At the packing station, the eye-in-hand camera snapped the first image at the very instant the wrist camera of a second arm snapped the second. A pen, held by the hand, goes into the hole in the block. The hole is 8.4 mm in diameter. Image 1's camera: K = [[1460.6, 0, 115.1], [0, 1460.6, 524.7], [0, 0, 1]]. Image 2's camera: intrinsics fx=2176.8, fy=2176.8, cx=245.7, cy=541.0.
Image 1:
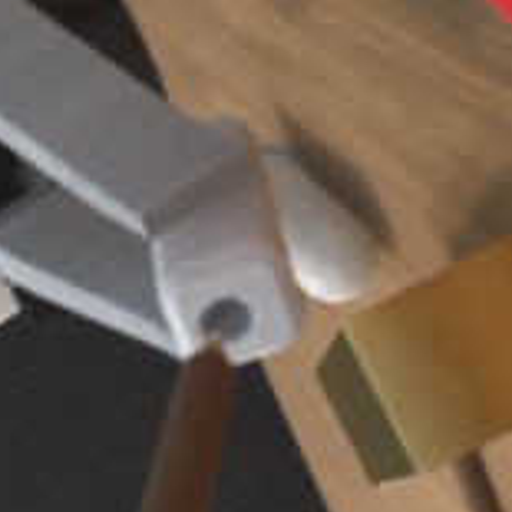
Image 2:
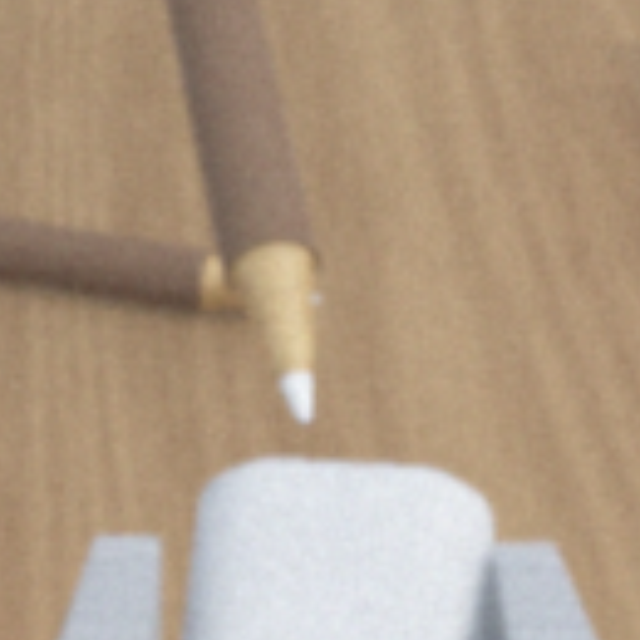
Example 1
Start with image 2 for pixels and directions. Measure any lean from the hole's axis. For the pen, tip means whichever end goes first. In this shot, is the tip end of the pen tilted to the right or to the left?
It's tilted to the right.

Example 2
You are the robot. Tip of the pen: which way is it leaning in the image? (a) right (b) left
a

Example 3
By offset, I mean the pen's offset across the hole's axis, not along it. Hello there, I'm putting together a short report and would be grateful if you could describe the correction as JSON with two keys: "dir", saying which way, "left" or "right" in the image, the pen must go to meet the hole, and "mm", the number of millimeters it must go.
{"dir": "right", "mm": 4}

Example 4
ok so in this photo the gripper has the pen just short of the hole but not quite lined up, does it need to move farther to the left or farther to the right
farther to the right

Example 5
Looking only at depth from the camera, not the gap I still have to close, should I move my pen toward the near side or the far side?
Toward the far side.

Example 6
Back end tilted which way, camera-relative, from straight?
Toward the camera.

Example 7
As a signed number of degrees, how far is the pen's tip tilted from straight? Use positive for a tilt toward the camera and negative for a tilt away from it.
-7°

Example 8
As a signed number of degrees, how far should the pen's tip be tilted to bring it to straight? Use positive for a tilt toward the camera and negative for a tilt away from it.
+7°
